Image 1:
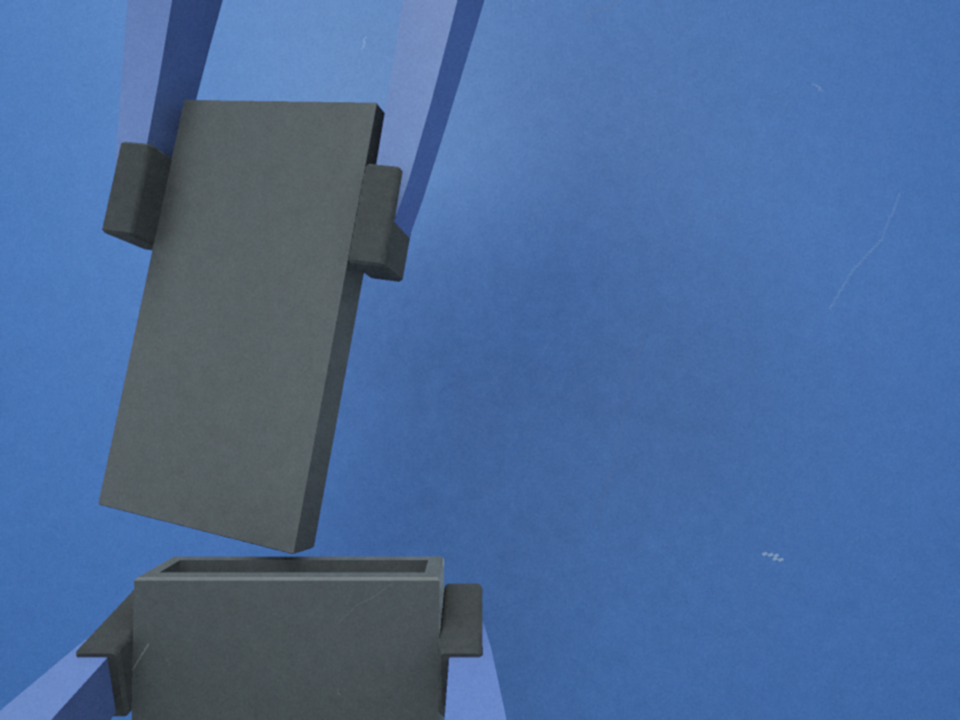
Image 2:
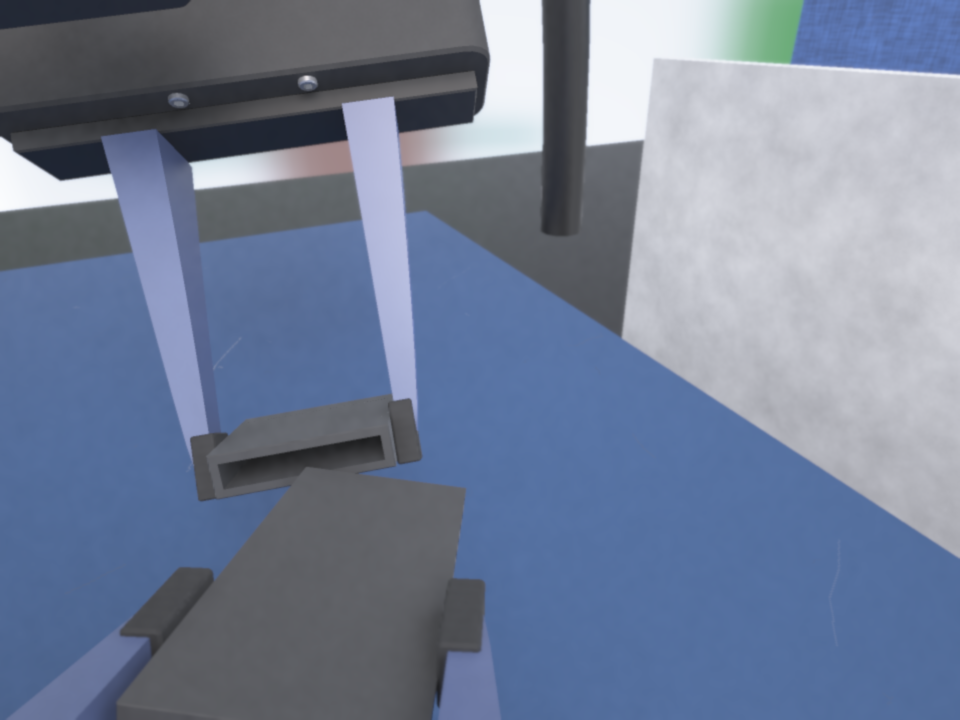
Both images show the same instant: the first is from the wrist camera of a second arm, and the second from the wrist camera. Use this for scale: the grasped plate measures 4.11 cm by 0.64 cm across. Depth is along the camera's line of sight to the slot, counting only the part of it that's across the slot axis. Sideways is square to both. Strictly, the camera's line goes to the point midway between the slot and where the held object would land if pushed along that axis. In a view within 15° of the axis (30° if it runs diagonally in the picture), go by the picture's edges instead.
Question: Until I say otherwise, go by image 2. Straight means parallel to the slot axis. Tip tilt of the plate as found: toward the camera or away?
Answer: As found, the tip is tilted 7° toward the camera.
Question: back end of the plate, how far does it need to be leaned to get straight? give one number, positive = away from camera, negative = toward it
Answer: -7°
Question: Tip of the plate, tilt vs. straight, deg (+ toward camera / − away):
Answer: 7°
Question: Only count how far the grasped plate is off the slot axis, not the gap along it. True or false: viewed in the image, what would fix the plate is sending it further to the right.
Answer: False
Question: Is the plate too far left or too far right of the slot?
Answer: right
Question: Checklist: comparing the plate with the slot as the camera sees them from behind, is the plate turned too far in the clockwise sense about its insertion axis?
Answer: Yes
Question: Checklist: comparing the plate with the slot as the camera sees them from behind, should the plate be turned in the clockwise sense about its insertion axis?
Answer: No
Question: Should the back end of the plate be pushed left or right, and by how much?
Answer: Right, 7°
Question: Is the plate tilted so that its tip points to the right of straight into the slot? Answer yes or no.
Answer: yes
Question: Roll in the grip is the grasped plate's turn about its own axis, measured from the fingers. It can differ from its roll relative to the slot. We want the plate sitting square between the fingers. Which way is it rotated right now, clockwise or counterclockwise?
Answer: Right now it's rotated clockwise, by 6°.
